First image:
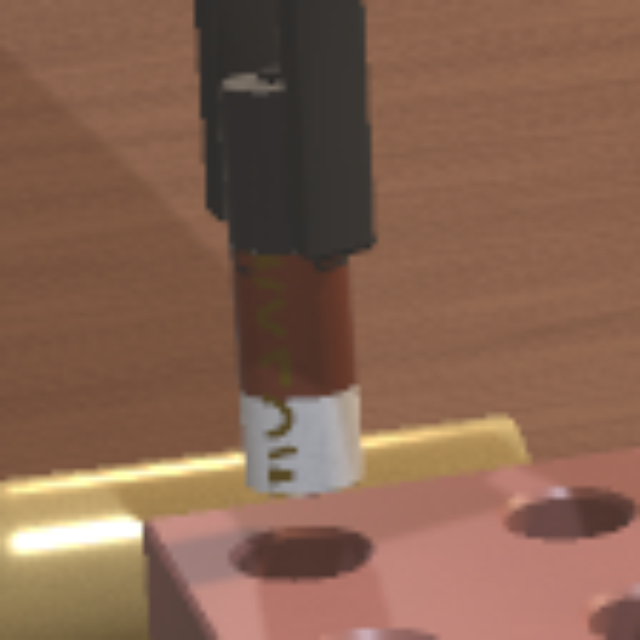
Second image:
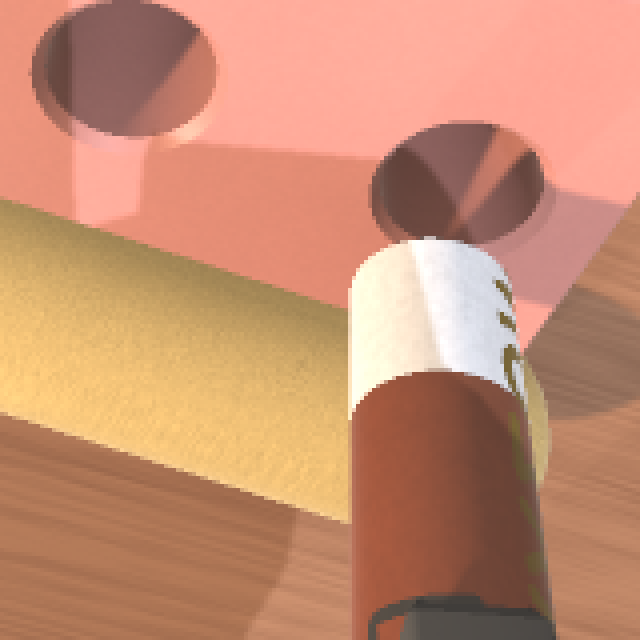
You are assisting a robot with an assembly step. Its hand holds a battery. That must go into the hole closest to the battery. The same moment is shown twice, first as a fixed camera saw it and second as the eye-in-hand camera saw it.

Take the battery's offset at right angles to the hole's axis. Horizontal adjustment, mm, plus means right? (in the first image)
-0.9 mm
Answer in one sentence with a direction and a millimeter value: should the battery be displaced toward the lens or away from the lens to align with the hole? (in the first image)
It should be displaced 5.0 mm toward the lens.
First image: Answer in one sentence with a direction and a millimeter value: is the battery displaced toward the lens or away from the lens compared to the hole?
It is displaced 5.0 mm away from the lens.
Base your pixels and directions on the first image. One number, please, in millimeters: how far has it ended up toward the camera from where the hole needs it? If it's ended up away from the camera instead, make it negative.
-5.0 mm
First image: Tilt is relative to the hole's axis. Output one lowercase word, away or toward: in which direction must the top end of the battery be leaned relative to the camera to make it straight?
toward
